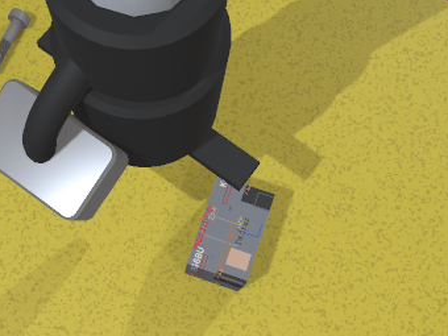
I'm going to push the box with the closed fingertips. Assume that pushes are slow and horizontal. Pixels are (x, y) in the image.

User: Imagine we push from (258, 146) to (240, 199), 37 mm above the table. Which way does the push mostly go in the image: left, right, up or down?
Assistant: down

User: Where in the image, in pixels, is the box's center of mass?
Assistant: (227, 235)

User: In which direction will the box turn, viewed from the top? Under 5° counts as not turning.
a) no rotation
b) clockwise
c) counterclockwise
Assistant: a
